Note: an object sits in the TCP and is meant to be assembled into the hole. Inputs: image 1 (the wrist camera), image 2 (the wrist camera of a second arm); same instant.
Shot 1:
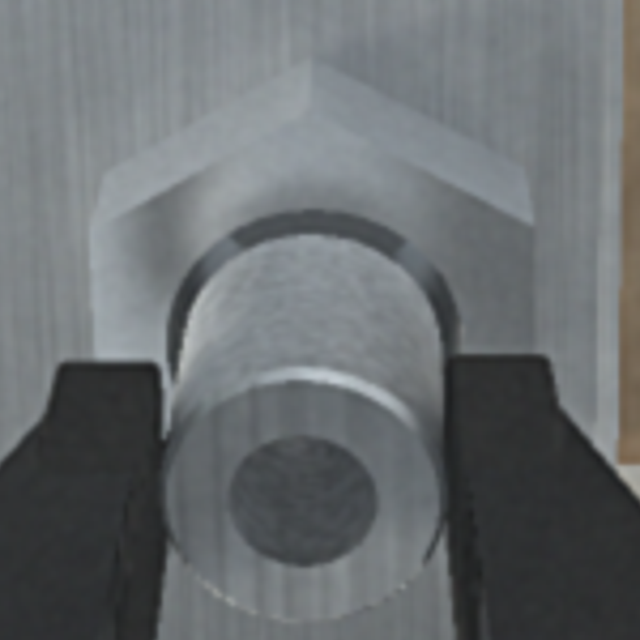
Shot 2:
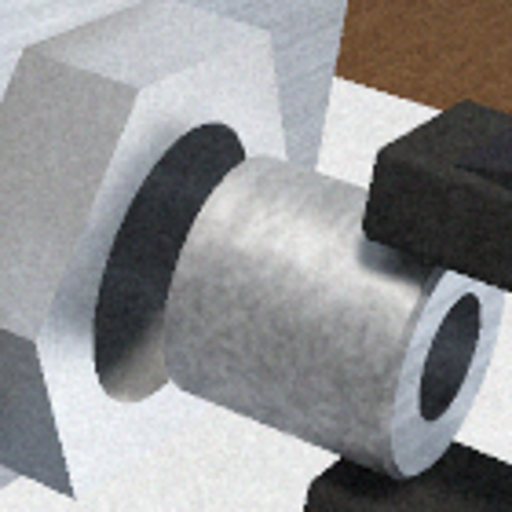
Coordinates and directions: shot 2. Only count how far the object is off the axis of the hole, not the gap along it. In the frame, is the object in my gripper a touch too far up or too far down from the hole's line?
up
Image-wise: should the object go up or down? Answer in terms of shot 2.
Down
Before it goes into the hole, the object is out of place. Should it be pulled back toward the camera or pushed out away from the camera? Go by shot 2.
Pulled back
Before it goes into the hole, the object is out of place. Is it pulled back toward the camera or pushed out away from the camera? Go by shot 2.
Pushed out
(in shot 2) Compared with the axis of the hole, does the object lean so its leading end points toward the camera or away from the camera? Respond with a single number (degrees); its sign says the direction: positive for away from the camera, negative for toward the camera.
1
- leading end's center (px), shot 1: [312, 351]
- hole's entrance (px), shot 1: [314, 346]
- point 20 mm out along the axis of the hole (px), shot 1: [307, 534]
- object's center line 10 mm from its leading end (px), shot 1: [306, 443]
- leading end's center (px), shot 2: [229, 274]
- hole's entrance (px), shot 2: [173, 263]
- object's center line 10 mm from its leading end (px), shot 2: [367, 326]
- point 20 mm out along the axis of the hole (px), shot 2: [455, 374]
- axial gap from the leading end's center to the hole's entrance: 3 mm
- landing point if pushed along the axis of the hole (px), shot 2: [185, 256]
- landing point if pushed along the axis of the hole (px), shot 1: [313, 324]
